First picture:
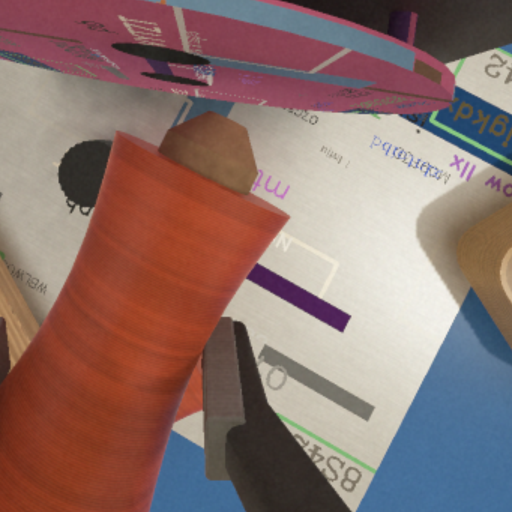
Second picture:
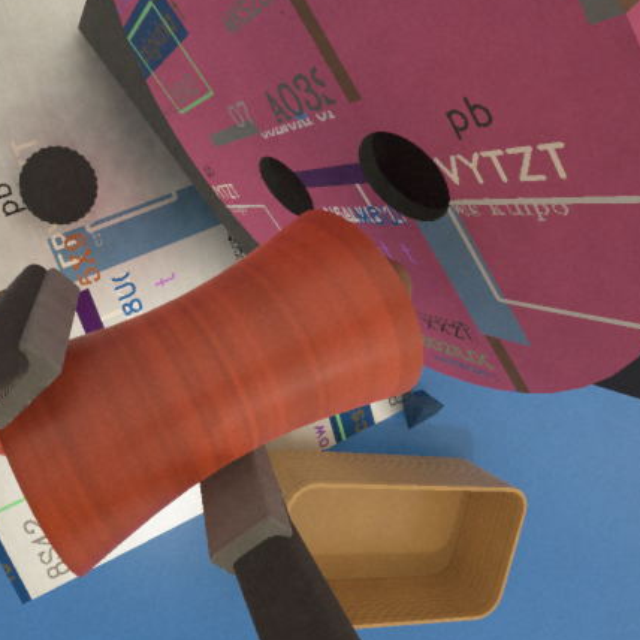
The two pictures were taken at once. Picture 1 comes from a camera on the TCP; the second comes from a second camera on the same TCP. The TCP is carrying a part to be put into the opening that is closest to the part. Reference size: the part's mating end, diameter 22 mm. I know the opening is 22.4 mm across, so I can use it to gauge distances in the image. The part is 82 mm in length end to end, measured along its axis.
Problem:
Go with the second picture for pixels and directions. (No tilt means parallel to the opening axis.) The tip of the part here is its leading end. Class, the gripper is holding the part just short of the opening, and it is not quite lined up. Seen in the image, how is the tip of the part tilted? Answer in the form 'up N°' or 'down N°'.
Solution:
down 14°
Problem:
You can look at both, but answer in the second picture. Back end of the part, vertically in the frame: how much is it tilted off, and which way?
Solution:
14°, up
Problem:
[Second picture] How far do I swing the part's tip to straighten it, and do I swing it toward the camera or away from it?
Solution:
9°, toward the camera
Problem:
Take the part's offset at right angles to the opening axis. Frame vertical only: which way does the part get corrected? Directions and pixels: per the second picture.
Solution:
Toward the top
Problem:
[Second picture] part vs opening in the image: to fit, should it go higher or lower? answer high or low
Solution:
high
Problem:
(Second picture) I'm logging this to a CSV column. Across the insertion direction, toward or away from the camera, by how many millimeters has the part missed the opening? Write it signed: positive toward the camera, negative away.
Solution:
-9.0
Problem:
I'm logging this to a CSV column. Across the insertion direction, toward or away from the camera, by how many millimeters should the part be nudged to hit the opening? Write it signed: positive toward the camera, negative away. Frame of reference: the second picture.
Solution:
9.0
